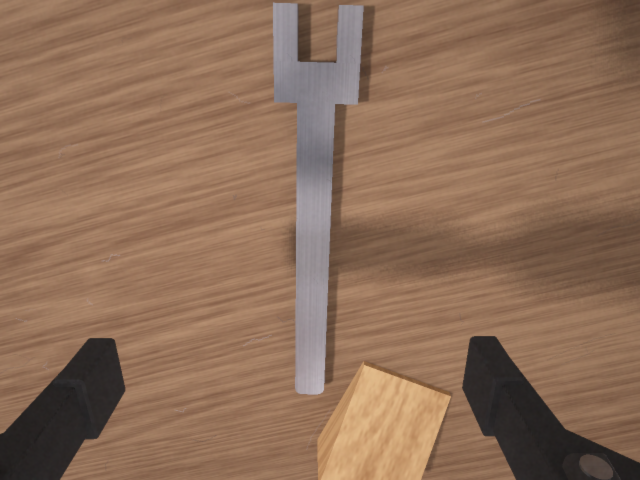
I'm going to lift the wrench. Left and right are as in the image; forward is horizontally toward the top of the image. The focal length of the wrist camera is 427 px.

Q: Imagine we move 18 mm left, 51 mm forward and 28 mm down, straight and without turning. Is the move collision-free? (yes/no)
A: yes

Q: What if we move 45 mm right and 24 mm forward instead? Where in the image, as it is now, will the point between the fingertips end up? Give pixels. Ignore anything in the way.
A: (491, 277)

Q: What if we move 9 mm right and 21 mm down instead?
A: (329, 316)

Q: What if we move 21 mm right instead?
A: (378, 363)

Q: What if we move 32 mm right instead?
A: (423, 363)

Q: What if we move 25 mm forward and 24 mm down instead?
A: (295, 233)

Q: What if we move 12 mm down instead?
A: (295, 335)

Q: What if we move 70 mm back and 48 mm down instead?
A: (303, 427)
